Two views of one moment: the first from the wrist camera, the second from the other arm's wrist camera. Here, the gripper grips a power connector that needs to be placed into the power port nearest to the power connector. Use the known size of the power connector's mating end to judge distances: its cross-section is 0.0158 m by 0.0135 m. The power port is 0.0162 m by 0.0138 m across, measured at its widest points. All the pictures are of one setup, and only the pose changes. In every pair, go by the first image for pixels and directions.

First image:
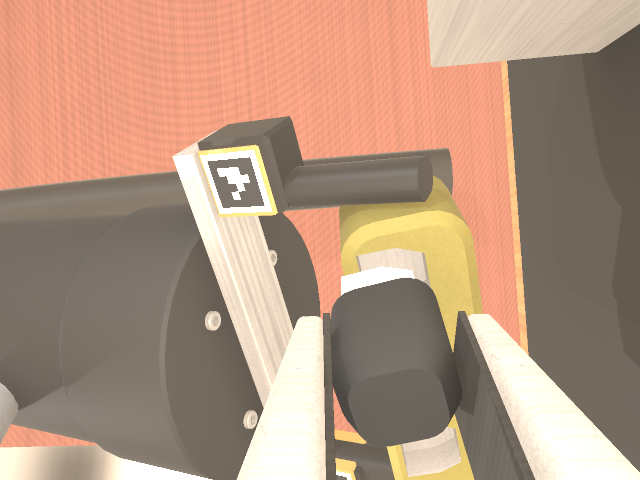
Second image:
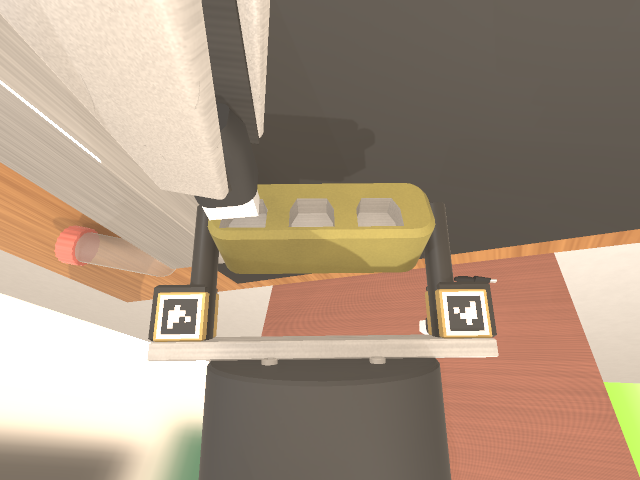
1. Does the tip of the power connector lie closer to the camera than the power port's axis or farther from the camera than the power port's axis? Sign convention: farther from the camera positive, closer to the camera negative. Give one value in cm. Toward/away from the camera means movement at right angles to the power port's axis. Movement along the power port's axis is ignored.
-0.1
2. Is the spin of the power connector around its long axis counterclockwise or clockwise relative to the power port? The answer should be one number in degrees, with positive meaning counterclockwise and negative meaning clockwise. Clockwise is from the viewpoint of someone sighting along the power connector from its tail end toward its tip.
4
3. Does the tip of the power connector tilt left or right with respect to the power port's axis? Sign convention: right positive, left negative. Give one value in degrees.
1
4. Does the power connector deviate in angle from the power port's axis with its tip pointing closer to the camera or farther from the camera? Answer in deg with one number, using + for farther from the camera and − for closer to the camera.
2
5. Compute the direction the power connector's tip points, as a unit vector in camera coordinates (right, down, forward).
[0.04, -0.40, 0.92]

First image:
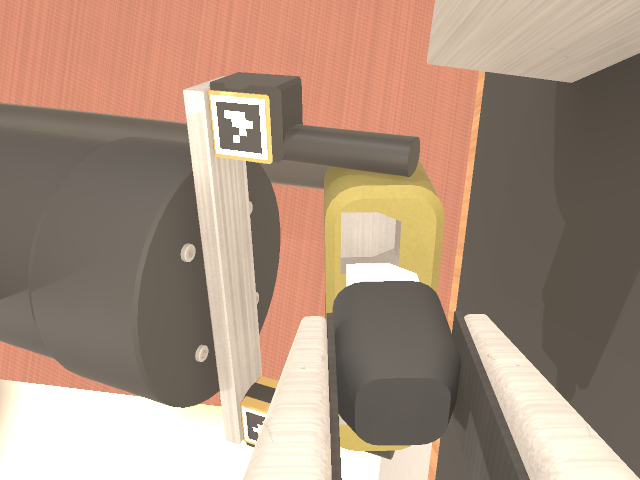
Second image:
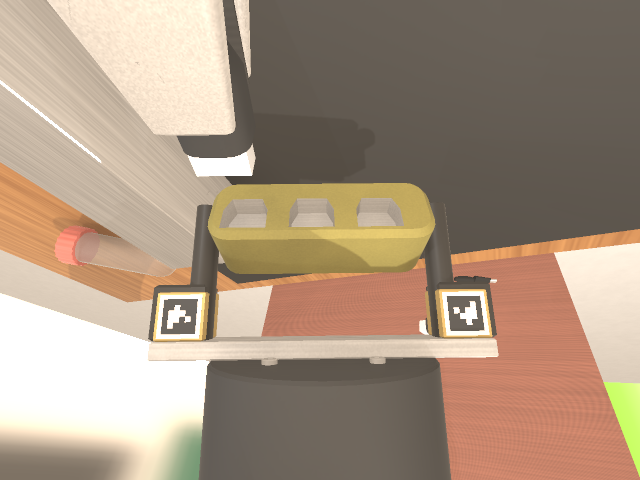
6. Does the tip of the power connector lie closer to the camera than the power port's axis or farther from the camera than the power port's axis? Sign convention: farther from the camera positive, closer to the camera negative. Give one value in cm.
0.0
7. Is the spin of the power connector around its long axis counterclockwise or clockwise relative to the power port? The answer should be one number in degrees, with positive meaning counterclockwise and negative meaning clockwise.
0
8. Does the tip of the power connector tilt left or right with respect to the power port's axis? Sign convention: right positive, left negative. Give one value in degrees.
0
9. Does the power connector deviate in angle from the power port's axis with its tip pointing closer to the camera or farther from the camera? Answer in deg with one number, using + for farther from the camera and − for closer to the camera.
0
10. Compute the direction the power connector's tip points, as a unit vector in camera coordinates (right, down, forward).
[0.00, -0.45, 0.89]

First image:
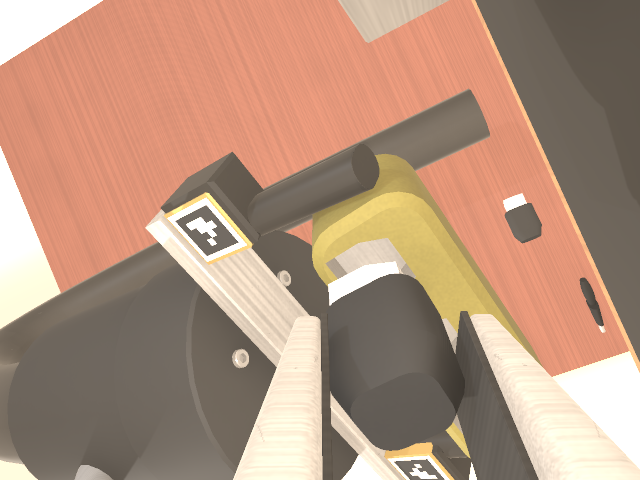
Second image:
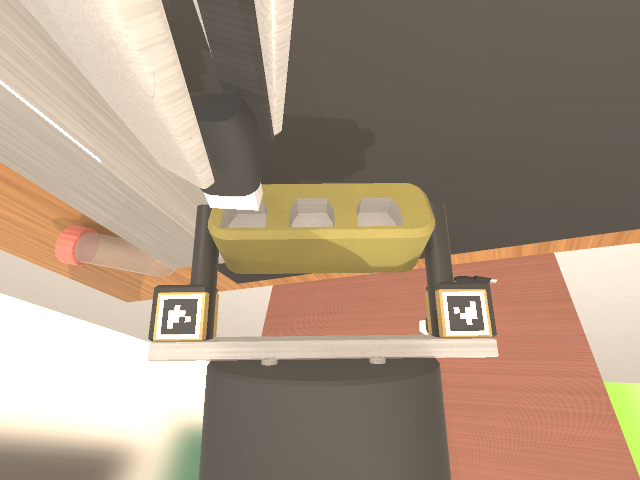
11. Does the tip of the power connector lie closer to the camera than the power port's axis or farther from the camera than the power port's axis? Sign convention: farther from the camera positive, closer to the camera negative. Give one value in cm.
0.0
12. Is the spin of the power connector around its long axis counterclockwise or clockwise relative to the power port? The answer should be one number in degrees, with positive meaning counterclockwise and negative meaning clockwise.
-4
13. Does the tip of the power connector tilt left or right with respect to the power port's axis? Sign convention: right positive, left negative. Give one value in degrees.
-1
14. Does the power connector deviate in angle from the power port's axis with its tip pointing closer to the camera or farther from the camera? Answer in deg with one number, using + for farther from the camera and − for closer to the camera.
-1
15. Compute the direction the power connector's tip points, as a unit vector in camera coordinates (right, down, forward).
[-0.03, -0.45, 0.89]

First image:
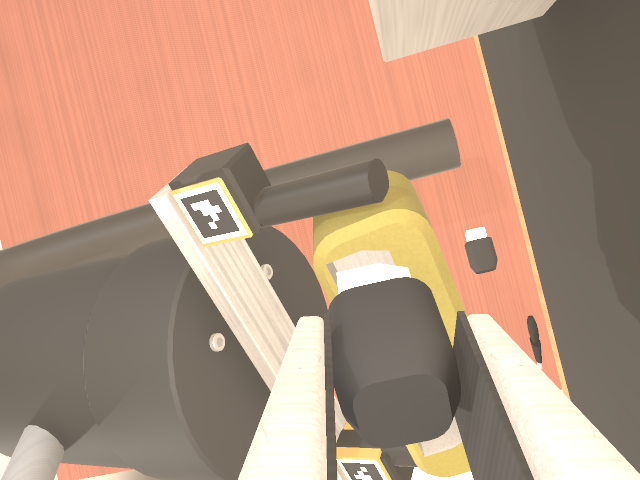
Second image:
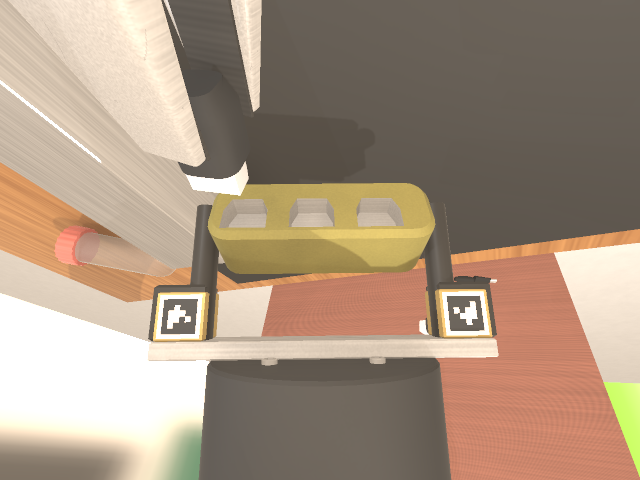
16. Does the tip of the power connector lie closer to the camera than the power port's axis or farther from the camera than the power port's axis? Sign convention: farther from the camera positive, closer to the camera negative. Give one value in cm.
-0.5
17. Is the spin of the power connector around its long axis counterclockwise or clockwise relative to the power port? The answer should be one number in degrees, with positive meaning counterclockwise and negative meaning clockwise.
-10
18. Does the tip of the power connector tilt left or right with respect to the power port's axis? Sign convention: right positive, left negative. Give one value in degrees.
0
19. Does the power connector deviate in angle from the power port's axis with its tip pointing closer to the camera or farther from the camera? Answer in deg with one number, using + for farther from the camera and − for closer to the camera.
0
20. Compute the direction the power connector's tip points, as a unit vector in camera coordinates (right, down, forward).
[-0.02, -0.45, 0.90]
